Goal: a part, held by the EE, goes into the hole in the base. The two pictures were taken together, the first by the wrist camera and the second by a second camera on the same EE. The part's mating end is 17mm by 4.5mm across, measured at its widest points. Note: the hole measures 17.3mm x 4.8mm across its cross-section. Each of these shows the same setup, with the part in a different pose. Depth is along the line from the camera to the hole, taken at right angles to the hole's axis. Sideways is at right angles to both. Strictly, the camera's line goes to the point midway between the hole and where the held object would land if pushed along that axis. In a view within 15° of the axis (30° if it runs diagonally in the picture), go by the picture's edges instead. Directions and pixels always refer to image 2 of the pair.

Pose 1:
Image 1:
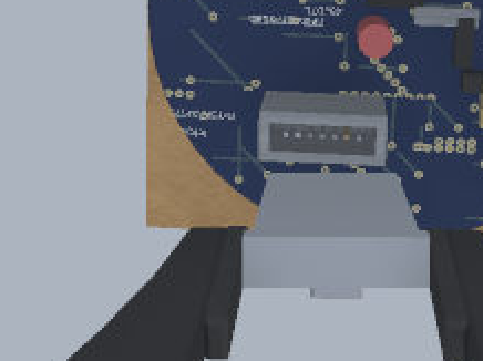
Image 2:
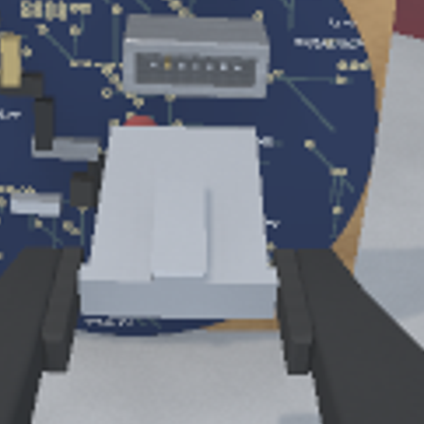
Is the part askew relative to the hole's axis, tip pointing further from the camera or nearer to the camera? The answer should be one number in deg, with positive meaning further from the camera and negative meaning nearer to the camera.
-8
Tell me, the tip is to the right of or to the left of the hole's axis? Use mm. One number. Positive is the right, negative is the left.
-1.7
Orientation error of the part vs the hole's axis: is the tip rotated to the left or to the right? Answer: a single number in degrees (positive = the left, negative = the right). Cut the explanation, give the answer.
-1
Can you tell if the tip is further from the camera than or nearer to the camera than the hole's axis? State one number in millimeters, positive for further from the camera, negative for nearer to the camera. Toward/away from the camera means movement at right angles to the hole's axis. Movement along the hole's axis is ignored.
0.7
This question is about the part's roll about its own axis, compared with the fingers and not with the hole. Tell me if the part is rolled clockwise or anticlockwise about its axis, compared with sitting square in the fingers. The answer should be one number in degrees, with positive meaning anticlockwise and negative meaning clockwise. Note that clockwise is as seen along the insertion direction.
0

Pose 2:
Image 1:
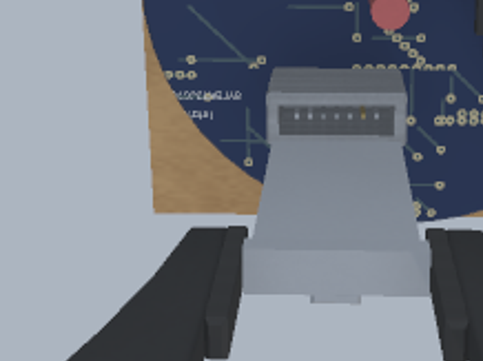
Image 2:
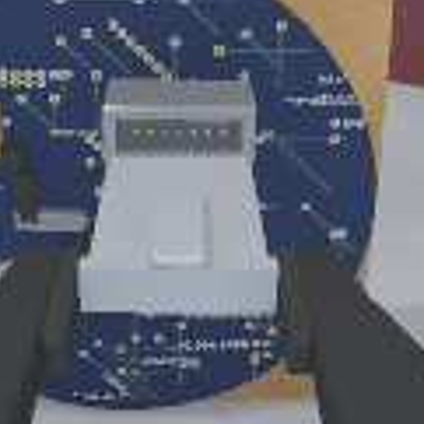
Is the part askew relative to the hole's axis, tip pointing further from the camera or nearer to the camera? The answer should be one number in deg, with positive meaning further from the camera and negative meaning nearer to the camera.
0
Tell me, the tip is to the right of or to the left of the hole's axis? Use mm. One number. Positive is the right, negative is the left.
0.0
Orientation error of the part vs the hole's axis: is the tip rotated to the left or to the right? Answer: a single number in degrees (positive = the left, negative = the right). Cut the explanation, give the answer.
0
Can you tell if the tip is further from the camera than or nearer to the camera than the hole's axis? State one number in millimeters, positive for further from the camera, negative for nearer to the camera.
0.0
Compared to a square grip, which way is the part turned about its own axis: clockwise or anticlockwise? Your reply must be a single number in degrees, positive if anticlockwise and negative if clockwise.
0

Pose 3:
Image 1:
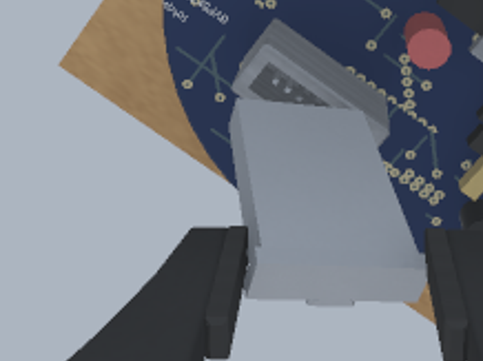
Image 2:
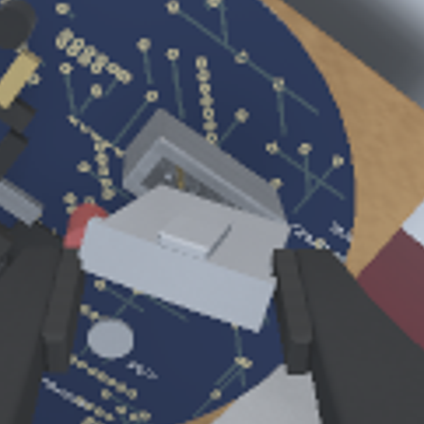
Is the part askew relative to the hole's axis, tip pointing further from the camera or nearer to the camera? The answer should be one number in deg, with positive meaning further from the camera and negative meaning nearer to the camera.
17
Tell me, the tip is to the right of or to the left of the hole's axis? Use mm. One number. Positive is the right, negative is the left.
1.5
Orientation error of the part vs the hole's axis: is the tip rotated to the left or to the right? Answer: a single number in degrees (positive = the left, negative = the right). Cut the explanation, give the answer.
-12
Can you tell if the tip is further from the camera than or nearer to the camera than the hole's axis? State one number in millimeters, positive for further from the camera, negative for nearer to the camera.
0.9
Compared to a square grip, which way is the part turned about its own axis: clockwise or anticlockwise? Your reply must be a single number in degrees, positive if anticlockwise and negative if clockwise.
-16

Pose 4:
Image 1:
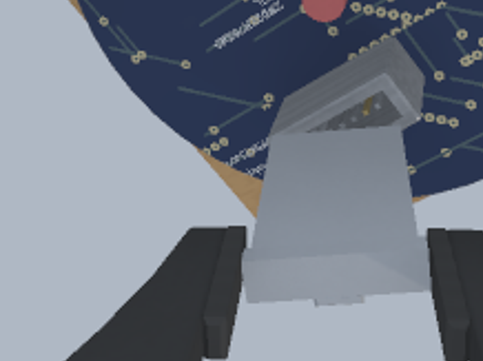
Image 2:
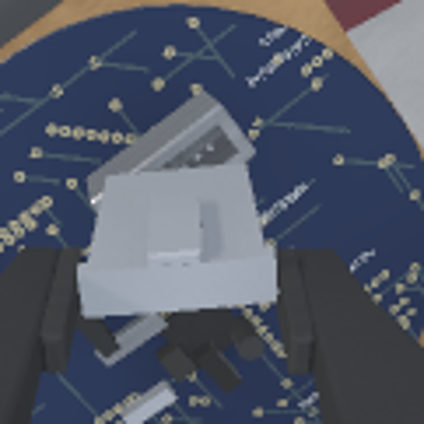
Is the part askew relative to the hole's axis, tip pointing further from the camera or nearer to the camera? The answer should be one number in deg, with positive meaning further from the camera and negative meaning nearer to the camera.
-1
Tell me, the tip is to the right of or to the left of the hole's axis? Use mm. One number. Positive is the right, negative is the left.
0.0
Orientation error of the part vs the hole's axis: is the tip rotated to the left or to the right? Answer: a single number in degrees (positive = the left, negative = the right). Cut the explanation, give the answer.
-10
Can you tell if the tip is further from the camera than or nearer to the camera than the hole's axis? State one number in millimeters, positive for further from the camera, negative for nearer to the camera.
0.0
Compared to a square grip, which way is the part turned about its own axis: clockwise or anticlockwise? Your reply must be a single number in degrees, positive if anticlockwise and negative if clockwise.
6
